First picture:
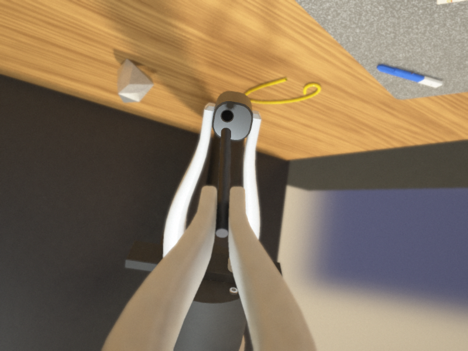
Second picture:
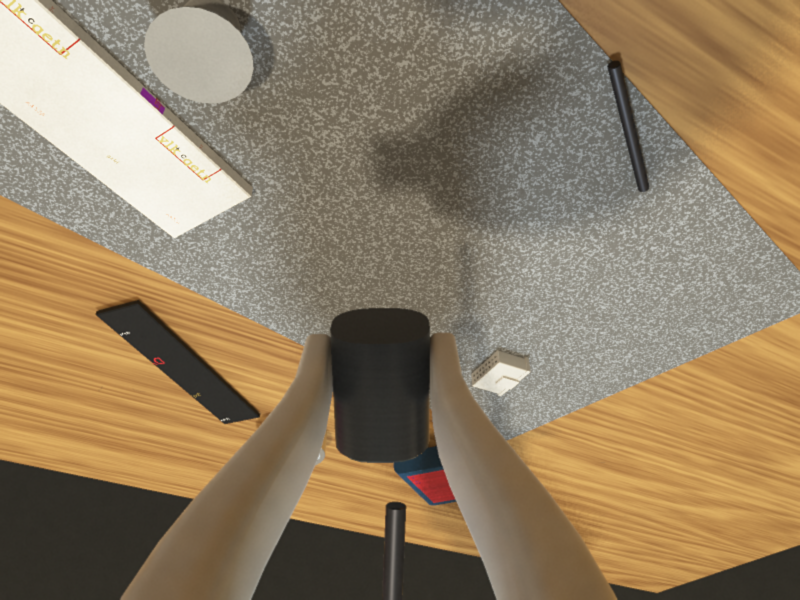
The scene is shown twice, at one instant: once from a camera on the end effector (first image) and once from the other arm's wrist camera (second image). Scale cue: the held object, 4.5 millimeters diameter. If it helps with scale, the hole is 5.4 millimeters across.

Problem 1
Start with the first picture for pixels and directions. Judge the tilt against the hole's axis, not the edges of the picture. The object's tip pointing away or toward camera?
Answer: toward
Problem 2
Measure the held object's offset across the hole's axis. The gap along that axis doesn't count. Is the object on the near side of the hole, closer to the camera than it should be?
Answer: No
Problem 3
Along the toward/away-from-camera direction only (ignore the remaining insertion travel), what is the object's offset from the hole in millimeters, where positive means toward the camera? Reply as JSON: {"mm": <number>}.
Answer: {"mm": -3.0}
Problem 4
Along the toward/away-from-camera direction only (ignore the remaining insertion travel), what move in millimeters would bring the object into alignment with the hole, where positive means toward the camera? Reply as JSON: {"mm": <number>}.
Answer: {"mm": 3.0}
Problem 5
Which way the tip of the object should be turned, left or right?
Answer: It should be turned to the right.
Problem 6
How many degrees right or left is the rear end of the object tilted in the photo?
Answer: 2° right.
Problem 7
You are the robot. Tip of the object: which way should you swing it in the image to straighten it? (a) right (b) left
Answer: a
